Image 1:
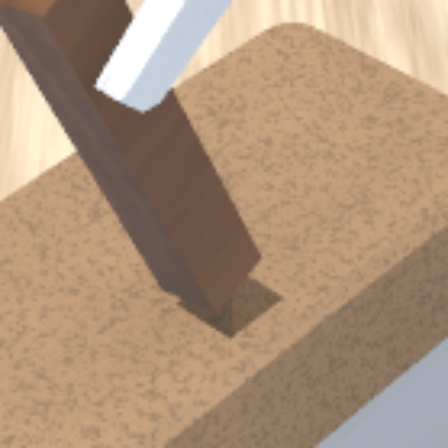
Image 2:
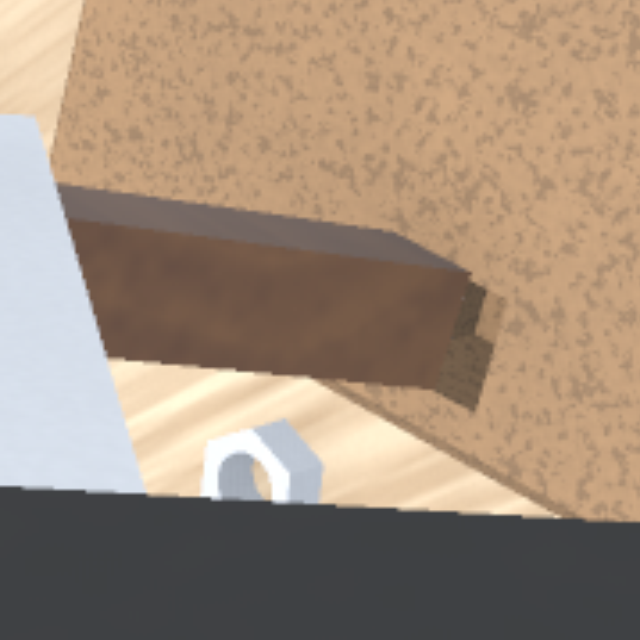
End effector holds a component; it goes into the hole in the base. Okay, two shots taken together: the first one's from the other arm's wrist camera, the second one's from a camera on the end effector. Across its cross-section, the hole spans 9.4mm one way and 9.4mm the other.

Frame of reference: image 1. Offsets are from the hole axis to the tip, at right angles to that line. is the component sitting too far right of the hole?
no

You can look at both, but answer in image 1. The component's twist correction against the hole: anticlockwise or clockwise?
The twist correction is clockwise.

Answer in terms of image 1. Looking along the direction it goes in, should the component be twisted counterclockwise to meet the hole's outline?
No.

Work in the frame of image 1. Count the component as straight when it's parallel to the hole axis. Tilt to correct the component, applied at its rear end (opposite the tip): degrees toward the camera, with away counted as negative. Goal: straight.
-5.8°

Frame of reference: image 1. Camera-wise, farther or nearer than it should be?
Farther

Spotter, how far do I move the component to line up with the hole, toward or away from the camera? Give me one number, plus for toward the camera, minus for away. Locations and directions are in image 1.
+1.2 mm

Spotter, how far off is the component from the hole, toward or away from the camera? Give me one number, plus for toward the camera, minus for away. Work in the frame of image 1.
-1.2 mm

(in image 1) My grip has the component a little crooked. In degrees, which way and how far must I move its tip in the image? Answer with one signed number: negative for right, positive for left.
17.1°

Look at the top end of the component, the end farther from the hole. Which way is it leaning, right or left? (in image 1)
Left
